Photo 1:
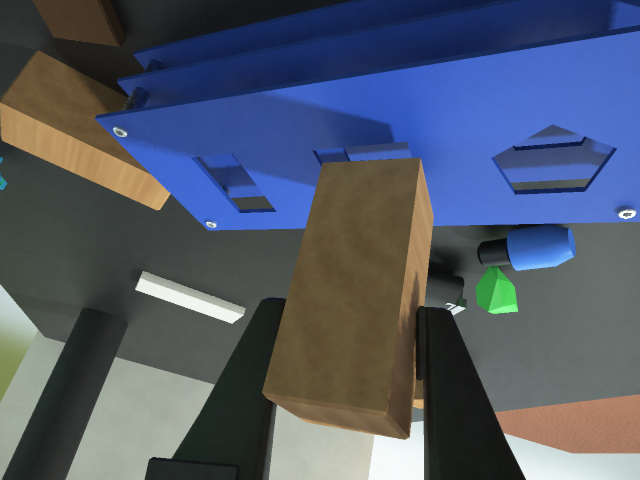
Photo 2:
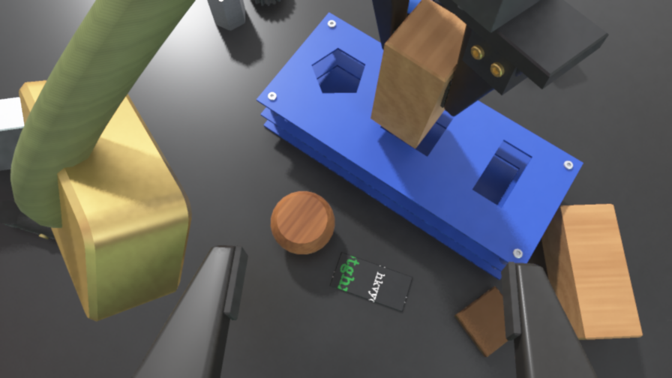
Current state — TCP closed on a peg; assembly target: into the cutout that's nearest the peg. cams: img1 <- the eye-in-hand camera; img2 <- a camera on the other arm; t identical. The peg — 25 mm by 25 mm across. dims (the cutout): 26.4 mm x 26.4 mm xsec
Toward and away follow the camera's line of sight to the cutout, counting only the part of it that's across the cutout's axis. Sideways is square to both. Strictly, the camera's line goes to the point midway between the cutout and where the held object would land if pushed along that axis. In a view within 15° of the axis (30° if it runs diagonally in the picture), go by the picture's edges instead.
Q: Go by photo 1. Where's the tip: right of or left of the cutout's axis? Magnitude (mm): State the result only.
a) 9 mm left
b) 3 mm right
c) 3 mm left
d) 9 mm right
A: b
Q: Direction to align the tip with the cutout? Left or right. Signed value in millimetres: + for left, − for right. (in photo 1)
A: 3
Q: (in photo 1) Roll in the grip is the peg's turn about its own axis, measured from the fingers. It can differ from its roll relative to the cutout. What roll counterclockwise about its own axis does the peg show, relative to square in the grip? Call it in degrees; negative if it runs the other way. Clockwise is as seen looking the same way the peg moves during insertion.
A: 16
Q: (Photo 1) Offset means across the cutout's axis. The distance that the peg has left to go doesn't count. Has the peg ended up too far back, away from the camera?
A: No
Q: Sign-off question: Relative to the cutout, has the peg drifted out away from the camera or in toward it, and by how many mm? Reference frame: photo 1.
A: In toward the camera, 5 mm
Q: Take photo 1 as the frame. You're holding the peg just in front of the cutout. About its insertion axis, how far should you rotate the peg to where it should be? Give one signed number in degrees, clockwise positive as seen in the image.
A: -2°
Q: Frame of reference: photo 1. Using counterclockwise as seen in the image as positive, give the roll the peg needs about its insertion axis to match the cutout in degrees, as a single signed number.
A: 2
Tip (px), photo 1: (380,188)
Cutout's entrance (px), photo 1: (371,177)
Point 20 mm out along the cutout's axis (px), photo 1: (359,236)
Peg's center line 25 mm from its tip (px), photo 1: (365,271)
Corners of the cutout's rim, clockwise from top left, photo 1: (312,150), (406,141), (425,202), (342,205)
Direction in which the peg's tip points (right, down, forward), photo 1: [0.21, -0.85, 0.48]
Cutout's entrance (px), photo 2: (418,121)
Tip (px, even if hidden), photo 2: (407,114)
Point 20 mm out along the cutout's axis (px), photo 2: (426,101)
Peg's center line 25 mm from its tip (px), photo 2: (417,87)
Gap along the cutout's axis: 7 mm
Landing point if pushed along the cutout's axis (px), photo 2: (405,121)
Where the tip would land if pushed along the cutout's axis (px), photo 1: (384,167)
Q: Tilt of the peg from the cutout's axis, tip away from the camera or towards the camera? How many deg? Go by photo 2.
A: 0 degrees
